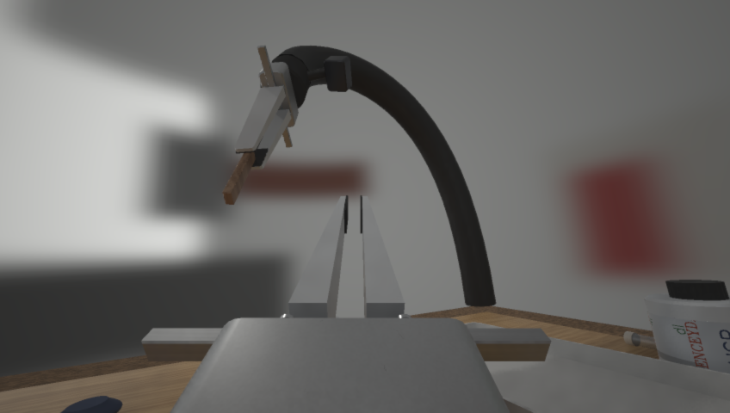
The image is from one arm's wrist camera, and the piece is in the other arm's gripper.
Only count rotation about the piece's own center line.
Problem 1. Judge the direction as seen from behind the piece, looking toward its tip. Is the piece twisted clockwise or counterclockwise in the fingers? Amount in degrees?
Counterclockwise, 12°
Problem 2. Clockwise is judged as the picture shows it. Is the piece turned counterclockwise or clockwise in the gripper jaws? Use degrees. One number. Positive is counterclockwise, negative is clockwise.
-12
